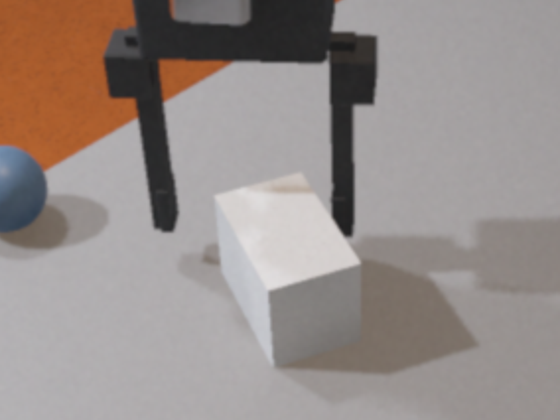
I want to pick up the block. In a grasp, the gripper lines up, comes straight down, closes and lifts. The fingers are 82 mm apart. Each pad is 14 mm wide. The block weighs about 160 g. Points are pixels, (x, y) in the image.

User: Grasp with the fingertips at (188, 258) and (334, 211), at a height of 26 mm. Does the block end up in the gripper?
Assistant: Yes
